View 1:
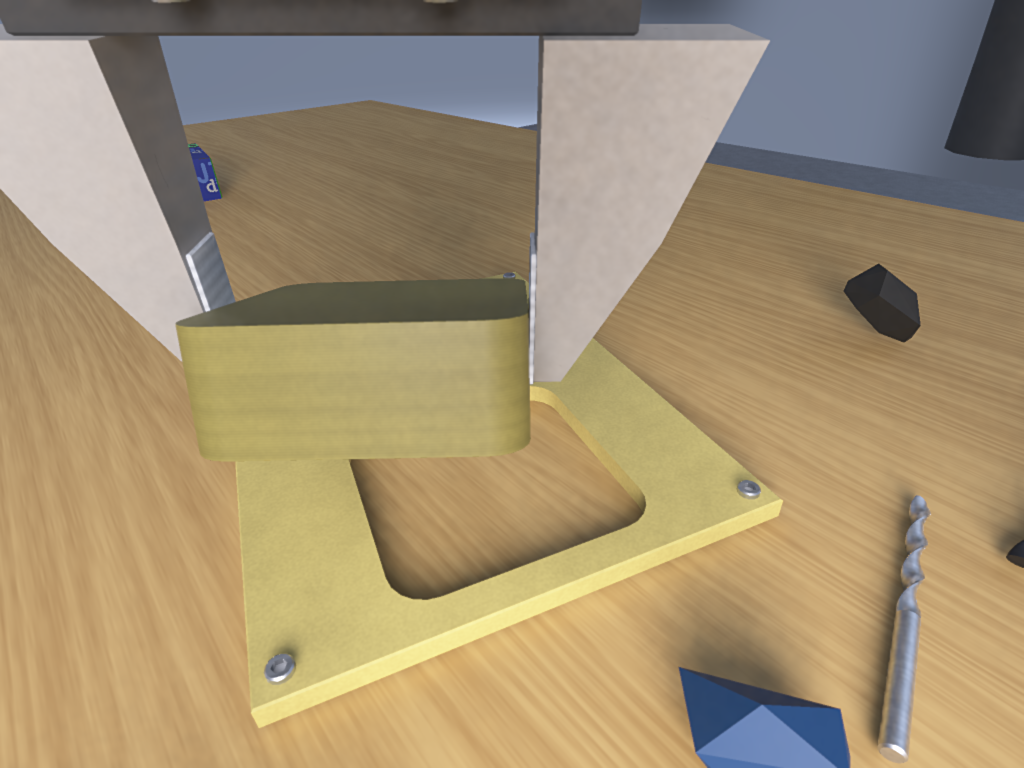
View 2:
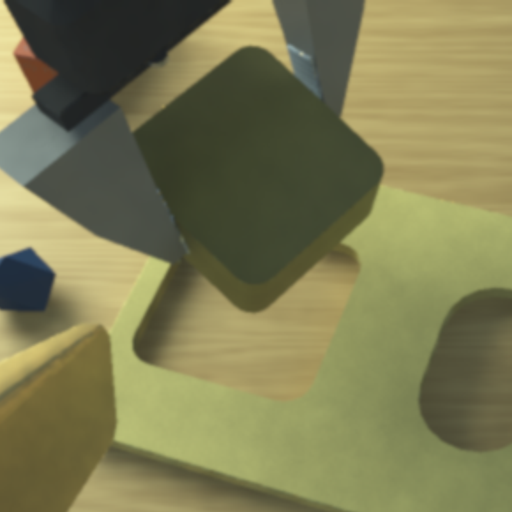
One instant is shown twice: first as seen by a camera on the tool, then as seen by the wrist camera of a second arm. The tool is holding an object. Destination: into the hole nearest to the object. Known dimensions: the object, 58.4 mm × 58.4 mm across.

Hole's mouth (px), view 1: (486, 470)
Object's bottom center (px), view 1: (392, 403)
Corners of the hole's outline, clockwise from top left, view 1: (340, 434), (542, 380), (662, 513), (396, 613)
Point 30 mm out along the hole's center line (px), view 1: (479, 370)
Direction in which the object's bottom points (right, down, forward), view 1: [0.02, 0.96, 0.28]
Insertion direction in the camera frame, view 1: [0.03, 0.83, 0.55]
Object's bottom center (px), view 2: (251, 197)
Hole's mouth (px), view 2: (248, 302)
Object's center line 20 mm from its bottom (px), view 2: (253, 165)
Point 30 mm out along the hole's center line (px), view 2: (229, 247)
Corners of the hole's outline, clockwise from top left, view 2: (199, 207), (368, 250), (302, 408), (122, 357)
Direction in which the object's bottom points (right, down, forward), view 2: [-0.18, 0.24, 0.95]
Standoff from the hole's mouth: 28 mm
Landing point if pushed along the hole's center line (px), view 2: (267, 251)
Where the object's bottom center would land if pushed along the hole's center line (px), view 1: (408, 499)
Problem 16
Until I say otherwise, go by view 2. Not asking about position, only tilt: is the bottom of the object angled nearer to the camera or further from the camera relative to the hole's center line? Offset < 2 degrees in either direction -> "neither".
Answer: Further
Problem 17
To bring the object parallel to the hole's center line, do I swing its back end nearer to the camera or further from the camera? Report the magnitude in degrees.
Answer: Further, 15 degrees
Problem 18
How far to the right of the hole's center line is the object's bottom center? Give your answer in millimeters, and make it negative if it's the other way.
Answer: 11
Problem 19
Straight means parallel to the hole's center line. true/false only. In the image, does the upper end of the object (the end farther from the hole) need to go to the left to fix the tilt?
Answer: true
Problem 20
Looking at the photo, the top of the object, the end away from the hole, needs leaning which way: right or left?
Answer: left
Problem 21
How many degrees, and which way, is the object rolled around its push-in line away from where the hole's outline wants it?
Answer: 24° clockwise.
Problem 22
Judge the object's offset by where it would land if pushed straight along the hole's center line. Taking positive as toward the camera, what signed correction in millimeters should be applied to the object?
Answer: +18 mm
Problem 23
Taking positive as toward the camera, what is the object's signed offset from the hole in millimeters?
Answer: -18 mm
